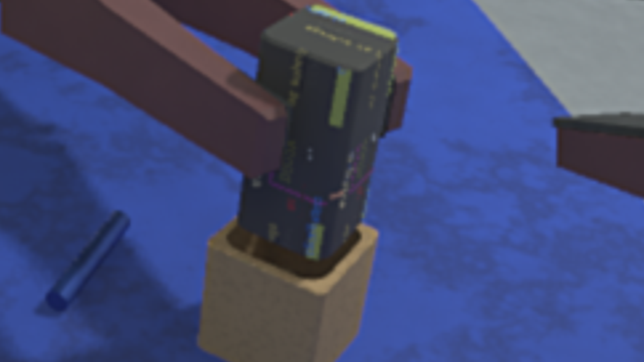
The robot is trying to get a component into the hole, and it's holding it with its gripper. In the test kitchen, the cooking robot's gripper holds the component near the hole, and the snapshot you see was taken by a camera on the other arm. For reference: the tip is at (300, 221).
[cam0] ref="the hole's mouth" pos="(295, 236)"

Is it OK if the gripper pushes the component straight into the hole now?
Yes. It's lined up and straight, so push it straight in.
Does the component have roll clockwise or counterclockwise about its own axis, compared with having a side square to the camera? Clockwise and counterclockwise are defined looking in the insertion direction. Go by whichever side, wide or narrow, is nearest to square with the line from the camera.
Clockwise
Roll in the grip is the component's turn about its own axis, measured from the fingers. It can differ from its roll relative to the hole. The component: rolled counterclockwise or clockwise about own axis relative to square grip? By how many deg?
21.0° counterclockwise
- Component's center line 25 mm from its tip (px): (314, 139)
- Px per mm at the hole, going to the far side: 2.2
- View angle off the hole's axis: 54.6°
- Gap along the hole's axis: 4.5 mm
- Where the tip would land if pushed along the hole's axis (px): (298, 235)
